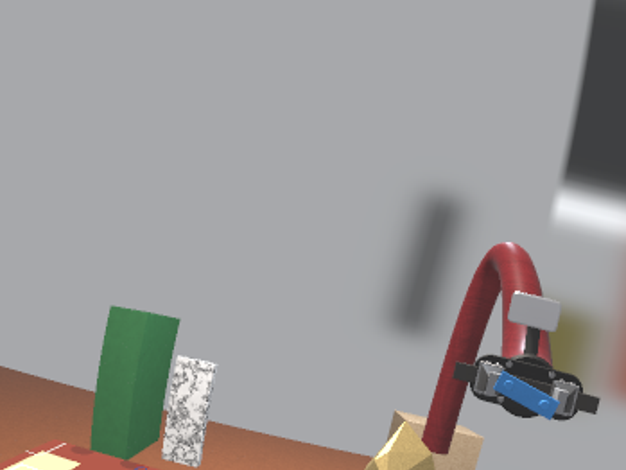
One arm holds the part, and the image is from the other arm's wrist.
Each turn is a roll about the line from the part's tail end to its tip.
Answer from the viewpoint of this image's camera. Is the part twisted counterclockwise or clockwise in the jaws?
clockwise
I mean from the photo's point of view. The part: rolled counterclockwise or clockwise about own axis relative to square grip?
clockwise
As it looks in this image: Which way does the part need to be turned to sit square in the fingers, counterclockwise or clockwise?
counterclockwise
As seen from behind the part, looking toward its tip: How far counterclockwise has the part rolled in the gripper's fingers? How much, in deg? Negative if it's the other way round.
14
